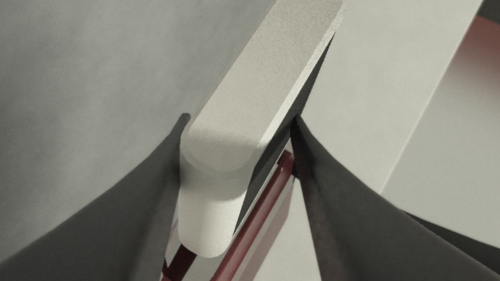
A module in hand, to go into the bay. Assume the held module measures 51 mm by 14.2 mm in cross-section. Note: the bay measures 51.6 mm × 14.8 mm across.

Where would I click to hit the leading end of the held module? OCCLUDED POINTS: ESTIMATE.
x=240, y=174

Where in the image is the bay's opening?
x=225, y=202

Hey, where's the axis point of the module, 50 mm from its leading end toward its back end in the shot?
x=264, y=86

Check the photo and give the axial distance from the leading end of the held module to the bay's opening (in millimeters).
2.3 mm

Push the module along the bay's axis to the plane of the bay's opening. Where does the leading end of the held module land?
x=240, y=178

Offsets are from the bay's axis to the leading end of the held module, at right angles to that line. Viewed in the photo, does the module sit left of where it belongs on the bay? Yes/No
No

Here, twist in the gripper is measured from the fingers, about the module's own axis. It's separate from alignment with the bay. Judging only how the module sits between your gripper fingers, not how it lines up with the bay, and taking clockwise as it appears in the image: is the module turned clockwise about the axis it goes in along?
Yes

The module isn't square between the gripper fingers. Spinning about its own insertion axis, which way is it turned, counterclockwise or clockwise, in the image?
clockwise

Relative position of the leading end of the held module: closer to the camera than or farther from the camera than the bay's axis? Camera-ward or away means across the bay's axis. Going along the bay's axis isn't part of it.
Farther

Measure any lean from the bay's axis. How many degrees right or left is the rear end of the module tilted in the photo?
5° right.

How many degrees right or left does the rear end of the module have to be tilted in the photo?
5° left.

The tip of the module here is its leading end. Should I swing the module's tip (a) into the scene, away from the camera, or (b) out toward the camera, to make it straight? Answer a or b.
b

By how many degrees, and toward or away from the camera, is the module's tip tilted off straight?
7 degrees, away from the camera.
